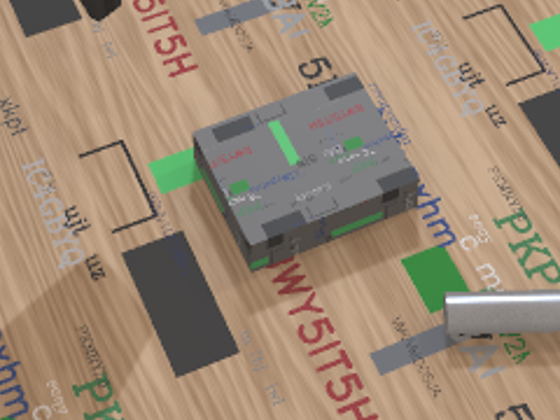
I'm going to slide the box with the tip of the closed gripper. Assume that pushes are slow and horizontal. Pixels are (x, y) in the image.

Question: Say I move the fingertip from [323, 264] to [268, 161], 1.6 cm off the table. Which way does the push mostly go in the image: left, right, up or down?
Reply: up

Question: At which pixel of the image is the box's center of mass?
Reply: [304, 169]

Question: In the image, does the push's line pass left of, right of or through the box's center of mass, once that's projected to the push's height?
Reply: Left of it

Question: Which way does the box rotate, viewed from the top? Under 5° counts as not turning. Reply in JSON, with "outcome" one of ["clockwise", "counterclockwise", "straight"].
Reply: {"outcome": "clockwise"}
